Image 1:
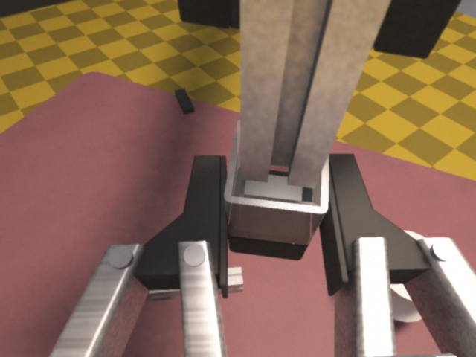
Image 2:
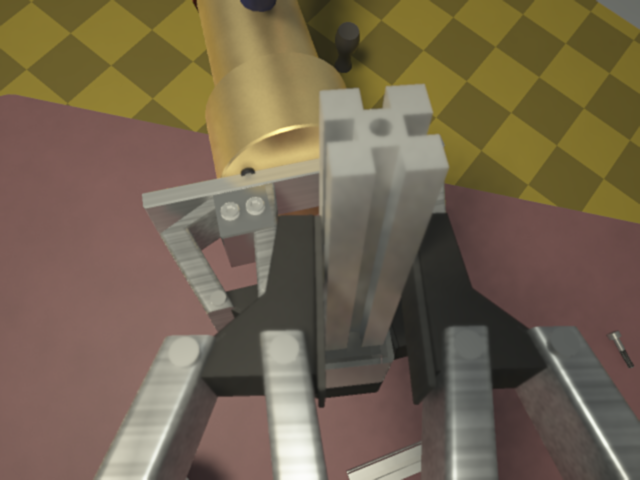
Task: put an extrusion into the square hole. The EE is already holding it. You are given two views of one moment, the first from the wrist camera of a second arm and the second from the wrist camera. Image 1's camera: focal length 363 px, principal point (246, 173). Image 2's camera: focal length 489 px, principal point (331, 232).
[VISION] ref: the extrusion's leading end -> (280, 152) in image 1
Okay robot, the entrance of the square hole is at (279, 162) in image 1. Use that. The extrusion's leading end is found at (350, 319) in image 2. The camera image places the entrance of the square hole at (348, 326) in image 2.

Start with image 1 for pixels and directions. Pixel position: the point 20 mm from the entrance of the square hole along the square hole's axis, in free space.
(290, 104)
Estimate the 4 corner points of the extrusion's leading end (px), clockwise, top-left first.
(249, 119), (317, 127), (315, 188), (240, 179)
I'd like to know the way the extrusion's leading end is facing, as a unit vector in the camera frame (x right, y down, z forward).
[-0.01, 0.48, 0.88]
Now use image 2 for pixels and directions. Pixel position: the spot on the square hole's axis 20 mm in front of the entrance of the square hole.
(353, 298)
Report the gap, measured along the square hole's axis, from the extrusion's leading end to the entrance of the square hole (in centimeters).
0.47 cm
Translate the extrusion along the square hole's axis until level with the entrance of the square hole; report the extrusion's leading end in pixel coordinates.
(349, 325)
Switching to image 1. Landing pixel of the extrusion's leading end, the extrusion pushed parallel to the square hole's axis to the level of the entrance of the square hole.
(278, 163)
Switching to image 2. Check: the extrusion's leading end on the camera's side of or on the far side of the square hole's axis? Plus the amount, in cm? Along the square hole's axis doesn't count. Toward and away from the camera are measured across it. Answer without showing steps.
far side, 0.03 cm
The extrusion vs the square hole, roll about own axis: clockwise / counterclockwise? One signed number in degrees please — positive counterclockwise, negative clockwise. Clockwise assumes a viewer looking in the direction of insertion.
0
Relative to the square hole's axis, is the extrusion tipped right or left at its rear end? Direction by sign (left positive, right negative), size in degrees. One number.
0
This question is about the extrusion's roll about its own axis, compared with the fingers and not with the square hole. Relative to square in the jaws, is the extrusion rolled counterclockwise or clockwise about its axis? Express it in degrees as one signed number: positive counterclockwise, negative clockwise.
+5
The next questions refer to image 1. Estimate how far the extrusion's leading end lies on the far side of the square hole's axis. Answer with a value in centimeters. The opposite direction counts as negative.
-0.02
